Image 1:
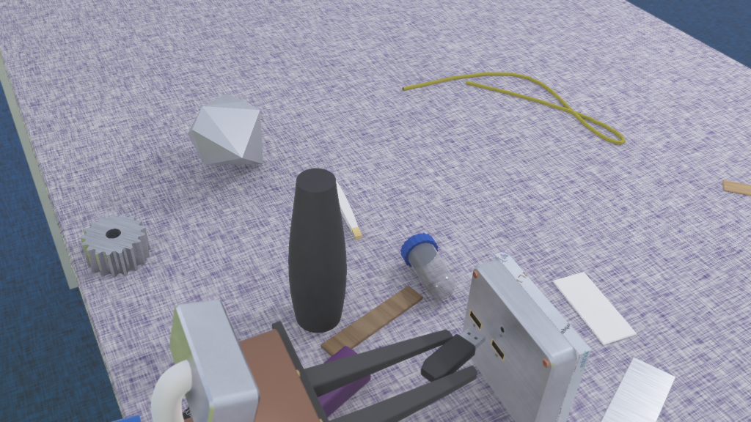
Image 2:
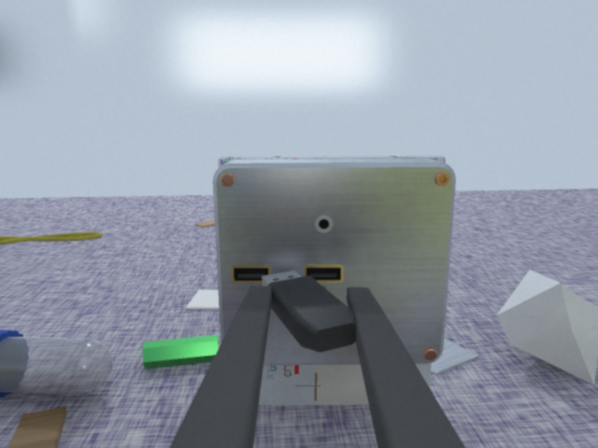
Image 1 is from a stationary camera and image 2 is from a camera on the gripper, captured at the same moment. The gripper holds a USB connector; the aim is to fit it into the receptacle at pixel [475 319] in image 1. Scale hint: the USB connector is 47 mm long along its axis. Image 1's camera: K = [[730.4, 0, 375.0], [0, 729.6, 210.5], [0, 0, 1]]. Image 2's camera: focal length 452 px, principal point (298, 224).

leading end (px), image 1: (477, 333)
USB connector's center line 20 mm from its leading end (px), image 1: (457, 351)
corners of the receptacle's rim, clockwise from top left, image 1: (470, 310), (481, 324), (480, 329), (469, 315)
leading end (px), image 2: (278, 279)
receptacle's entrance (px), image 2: (251, 274)
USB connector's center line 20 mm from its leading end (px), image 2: (298, 299)
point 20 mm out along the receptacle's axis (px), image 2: (244, 296)
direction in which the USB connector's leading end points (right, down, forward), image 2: [-0.35, -0.20, 0.91]
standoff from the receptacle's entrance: 4 mm
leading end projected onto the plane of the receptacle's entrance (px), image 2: (279, 274)
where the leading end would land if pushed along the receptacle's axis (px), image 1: (483, 331)

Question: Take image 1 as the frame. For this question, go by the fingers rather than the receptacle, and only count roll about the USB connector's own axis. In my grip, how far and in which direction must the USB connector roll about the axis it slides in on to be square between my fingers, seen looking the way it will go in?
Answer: 4° clockwise

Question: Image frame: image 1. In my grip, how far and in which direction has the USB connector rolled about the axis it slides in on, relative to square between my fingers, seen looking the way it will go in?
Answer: 4° counterclockwise

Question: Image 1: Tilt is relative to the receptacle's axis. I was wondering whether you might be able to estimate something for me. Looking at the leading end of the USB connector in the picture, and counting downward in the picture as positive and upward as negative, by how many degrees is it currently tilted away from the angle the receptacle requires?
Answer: -16°

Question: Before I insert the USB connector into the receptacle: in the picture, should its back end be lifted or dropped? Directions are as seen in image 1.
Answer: Lifted

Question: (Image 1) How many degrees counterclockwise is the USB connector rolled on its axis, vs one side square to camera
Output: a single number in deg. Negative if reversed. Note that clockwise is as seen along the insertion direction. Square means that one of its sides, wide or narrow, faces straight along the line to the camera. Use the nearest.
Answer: 27

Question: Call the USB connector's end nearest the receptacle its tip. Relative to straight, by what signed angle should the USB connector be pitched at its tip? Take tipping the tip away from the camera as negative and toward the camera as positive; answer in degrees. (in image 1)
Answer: +13°

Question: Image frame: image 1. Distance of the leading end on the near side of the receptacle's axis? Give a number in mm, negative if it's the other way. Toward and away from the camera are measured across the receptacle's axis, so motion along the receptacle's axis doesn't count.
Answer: 5

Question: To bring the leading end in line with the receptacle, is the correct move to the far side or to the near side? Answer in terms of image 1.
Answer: far side

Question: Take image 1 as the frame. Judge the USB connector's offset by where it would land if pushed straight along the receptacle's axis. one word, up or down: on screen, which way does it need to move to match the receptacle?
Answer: up

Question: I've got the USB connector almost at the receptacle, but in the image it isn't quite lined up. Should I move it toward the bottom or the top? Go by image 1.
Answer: top

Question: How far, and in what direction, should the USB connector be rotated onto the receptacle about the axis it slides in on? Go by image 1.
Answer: 3 degrees clockwise

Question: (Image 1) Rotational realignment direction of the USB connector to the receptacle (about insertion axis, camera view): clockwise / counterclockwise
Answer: clockwise

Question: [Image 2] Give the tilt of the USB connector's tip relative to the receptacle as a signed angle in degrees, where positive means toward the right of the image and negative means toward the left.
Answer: -20°

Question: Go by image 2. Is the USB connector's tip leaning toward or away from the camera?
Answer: It's leaning away from the camera.
